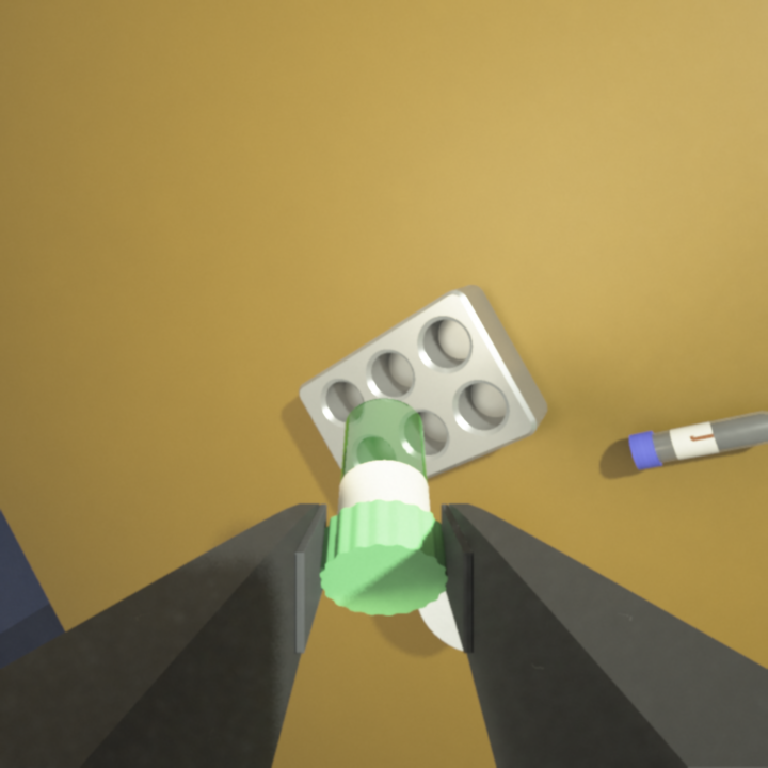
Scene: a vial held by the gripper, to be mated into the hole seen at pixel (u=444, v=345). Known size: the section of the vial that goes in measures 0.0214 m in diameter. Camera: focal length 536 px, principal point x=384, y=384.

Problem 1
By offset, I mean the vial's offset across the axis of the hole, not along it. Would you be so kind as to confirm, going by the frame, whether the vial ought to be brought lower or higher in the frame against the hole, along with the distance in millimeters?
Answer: Higher, 1.9 mm

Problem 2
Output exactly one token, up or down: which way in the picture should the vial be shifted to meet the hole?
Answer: up

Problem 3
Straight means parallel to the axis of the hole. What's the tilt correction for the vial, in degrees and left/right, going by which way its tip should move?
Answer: 25° right

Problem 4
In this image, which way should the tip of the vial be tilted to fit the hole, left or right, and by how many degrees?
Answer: Right, 25 degrees

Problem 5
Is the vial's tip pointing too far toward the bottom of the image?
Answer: No

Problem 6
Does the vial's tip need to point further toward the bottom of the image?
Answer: Yes

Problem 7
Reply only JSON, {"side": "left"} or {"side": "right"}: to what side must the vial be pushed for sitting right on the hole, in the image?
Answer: {"side": "left"}

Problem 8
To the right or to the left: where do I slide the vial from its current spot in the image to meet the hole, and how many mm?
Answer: To the left, 17.9 mm

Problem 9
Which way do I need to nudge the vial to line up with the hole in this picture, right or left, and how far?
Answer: Left, 17.9 mm
